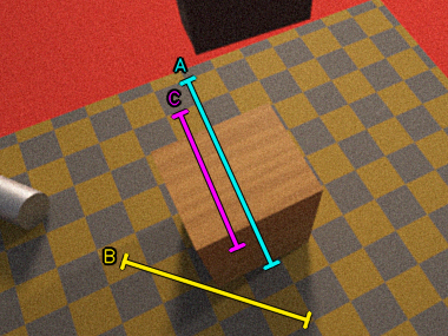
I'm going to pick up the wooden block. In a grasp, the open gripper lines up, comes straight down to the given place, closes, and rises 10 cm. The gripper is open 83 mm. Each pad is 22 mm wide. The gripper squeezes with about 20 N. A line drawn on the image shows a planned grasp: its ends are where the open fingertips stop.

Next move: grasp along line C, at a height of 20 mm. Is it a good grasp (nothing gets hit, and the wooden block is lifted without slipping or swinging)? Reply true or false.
false
